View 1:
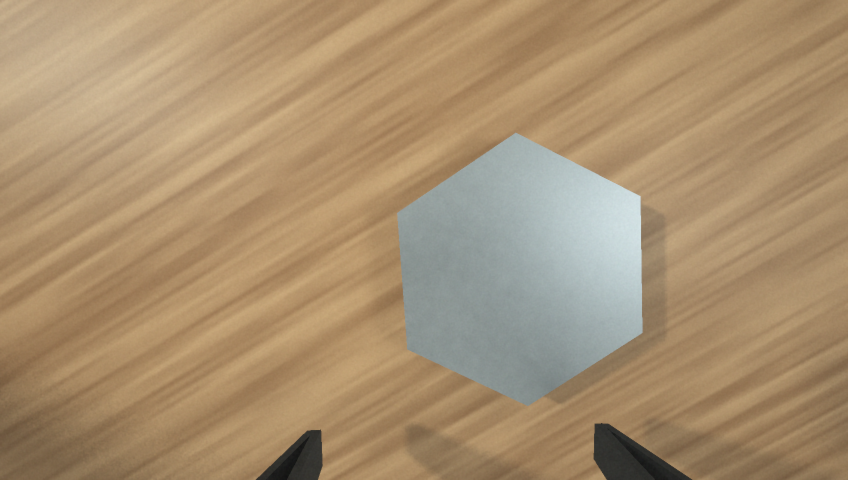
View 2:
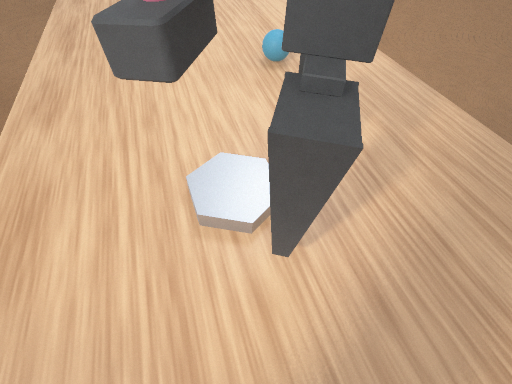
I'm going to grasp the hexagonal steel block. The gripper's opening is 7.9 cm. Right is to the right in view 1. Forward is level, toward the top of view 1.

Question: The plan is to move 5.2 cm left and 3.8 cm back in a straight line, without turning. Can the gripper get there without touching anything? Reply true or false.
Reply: true
